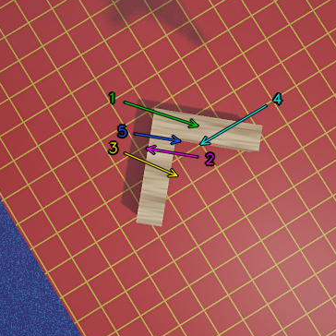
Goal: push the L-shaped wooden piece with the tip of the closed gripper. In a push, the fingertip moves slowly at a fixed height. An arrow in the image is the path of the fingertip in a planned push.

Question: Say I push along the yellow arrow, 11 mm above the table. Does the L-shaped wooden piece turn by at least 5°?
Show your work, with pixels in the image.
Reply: The push goes from [124, 153] to [176, 175].
In the image, it goes mostly right.
The center of mass is at [182, 152].
The push's line passes below the center of mass.
Pushing right, below the center of mass, turns it counterclockwise.
Answer: Yes.
